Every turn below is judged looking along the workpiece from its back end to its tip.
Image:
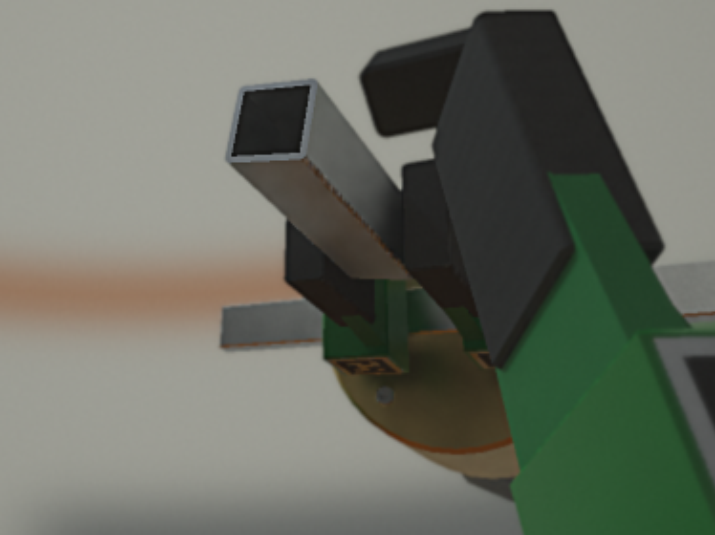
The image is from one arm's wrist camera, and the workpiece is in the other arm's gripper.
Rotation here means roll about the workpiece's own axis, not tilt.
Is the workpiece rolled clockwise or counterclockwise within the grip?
counterclockwise
